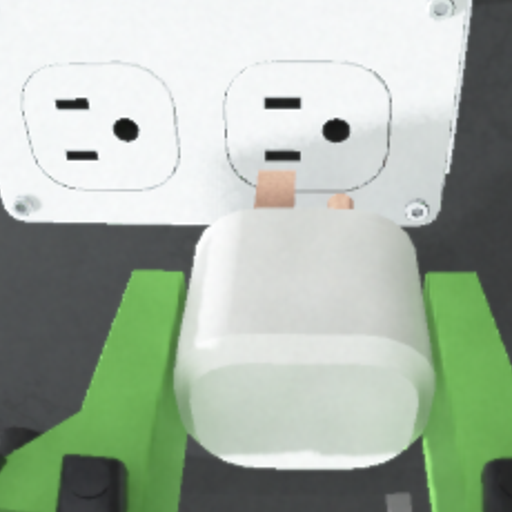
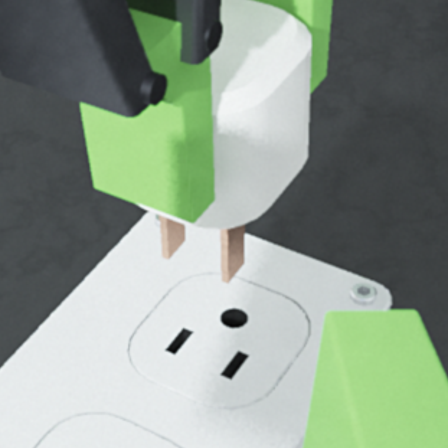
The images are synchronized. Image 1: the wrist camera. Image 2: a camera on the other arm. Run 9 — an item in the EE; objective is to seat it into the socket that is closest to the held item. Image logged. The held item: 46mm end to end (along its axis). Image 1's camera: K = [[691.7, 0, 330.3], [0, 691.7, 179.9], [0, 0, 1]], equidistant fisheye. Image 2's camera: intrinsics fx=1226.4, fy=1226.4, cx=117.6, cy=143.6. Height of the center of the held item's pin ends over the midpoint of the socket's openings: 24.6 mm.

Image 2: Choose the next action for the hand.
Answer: It's lined up and straight, so push it straight in.
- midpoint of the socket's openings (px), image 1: (307, 130)
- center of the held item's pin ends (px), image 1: (307, 202)
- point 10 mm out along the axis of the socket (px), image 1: (307, 157)
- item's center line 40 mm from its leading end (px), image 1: (304, 384)
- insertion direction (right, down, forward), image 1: [-0.03, -0.58, 0.82]
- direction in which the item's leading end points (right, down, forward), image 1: [-0.02, -0.58, 0.82]
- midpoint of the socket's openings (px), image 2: (219, 336)
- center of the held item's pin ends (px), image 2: (217, 245)
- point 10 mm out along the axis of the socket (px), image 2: (218, 300)
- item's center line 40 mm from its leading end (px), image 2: (212, 70)
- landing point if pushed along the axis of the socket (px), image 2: (218, 336)
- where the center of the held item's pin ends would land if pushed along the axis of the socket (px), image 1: (307, 129)
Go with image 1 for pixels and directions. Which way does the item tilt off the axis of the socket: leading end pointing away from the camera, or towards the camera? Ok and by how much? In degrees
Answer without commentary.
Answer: 0 degrees
